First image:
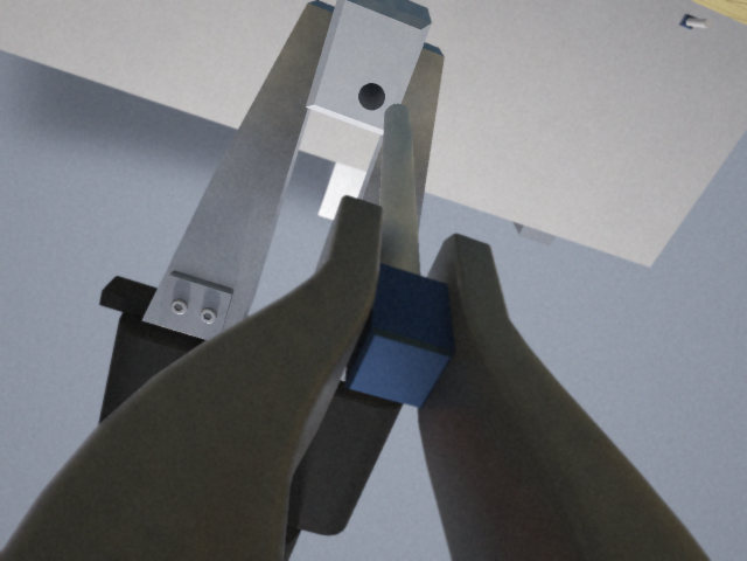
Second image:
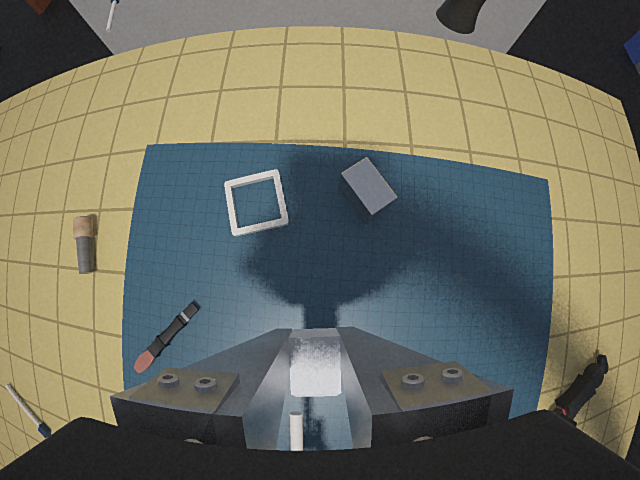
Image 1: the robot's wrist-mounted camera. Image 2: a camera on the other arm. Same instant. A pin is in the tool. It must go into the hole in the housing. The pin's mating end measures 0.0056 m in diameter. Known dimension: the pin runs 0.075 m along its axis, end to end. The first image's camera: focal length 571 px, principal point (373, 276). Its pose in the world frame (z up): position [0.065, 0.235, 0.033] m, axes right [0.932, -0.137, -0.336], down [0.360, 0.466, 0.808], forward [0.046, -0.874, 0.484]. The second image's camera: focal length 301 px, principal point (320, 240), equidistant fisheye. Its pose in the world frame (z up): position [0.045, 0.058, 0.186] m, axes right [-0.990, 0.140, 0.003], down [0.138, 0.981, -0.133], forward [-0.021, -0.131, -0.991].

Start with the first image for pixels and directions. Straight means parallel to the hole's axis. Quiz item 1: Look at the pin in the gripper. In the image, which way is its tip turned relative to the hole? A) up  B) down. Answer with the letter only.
A
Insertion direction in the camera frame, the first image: [0.05, -0.53, 0.85]
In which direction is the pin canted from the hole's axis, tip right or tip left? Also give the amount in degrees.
1° left
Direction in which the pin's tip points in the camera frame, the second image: [0.00, -0.98, 0.21]
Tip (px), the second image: (296, 413)
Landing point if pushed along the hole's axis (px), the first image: (398, 102)
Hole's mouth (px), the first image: (371, 96)
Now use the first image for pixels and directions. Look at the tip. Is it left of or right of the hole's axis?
Right
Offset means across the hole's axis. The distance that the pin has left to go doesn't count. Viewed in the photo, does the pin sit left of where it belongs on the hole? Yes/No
No
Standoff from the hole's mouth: 11 mm
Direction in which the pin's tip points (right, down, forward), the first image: [0.03, -0.57, 0.82]
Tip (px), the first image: (397, 117)
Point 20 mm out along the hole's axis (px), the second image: (310, 432)
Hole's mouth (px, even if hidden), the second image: (308, 391)
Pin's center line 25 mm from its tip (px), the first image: (397, 166)
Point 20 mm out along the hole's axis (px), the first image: (366, 124)
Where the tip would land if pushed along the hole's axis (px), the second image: (294, 391)
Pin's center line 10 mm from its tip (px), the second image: (296, 433)
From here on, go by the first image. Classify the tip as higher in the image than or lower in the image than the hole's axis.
Lower
